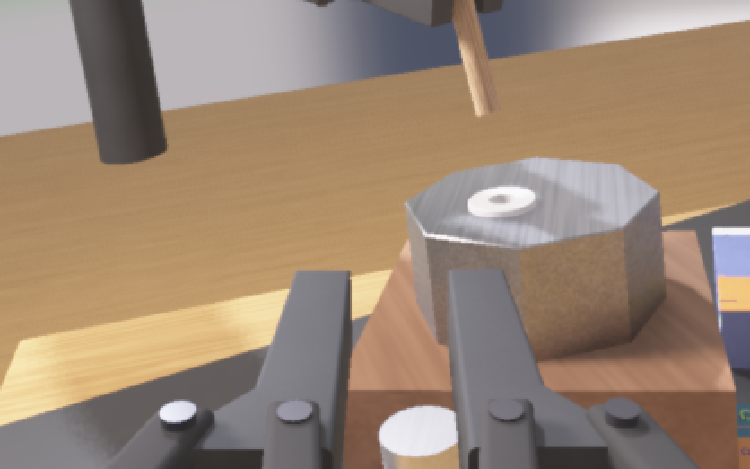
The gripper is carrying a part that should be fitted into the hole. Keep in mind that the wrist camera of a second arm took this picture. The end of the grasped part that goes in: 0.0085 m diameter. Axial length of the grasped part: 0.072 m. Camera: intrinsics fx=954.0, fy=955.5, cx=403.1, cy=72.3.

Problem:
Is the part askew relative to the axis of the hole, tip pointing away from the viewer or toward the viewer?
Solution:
toward
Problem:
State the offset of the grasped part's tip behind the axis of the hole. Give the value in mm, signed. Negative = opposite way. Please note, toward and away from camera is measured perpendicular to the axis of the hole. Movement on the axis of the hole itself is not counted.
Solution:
4.0
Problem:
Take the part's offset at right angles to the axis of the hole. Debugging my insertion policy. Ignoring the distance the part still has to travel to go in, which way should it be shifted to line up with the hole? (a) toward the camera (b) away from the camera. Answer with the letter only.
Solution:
a
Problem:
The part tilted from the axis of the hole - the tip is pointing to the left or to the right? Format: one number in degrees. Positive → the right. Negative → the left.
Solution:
8
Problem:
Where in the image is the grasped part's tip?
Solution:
(488, 112)
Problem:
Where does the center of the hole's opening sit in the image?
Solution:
(502, 198)
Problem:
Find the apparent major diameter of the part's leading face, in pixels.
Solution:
24 px
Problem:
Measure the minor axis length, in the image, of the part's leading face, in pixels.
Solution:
3 px
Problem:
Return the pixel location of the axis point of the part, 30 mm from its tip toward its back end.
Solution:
(467, 28)
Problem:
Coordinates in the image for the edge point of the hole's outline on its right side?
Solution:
(516, 197)
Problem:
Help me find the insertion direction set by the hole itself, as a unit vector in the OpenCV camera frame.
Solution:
[0.11, 0.97, 0.21]
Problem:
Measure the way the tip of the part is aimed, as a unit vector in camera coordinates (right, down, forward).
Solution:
[0.25, 0.97, 0.06]
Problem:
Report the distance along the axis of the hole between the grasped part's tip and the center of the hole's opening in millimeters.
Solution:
30.4 mm
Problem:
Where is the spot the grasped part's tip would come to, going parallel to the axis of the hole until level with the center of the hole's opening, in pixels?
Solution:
(497, 195)
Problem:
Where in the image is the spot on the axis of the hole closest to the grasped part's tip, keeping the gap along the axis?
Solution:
(493, 114)
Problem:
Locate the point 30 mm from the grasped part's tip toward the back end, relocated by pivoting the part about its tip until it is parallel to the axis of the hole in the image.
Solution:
(480, 27)
